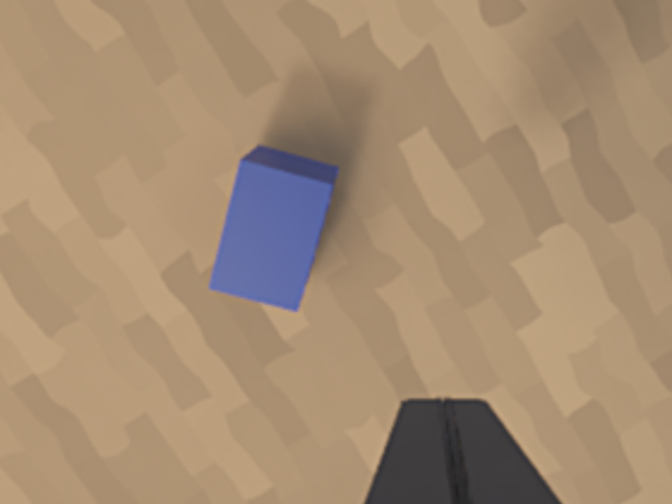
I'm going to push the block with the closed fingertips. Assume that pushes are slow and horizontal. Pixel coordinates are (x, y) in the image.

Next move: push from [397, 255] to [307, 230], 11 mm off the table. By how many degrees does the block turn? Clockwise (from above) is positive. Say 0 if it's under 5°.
0

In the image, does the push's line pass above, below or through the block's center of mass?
Through it

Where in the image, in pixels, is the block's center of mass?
[277, 224]

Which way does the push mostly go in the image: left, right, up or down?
left
